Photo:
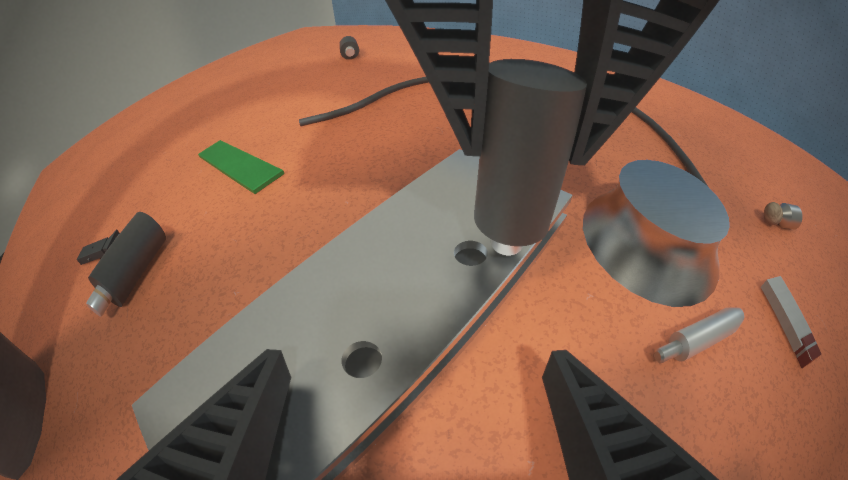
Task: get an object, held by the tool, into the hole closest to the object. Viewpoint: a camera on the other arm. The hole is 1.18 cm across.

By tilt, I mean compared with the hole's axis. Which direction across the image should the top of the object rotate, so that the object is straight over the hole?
Left

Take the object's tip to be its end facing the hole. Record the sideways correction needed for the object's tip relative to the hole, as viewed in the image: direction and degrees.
Right, 2.8°

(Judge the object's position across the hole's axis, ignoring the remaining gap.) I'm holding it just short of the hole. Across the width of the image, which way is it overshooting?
To the right.

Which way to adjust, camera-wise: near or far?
Near.

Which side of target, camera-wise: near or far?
Far.
